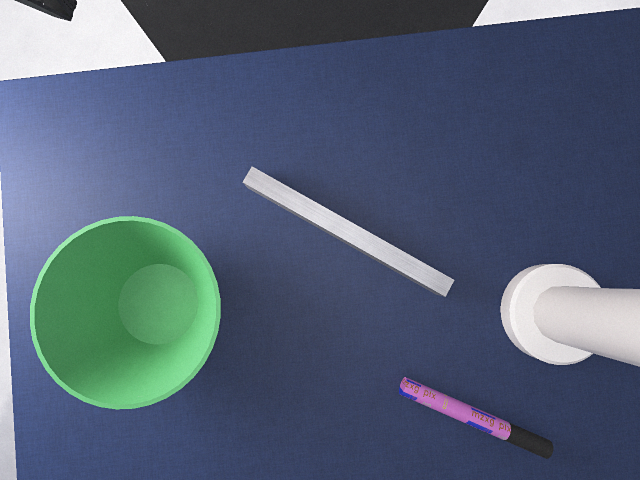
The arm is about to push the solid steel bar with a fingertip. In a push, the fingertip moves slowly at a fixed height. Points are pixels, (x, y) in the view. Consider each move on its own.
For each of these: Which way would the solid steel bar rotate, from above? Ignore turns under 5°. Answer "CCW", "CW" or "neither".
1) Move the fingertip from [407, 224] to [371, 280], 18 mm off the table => CW
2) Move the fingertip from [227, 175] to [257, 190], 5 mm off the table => neither
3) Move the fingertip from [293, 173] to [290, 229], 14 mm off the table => CCW
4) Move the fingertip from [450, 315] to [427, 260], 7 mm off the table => CCW
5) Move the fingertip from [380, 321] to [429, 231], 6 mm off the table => CCW
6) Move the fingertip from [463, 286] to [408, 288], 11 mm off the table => CW
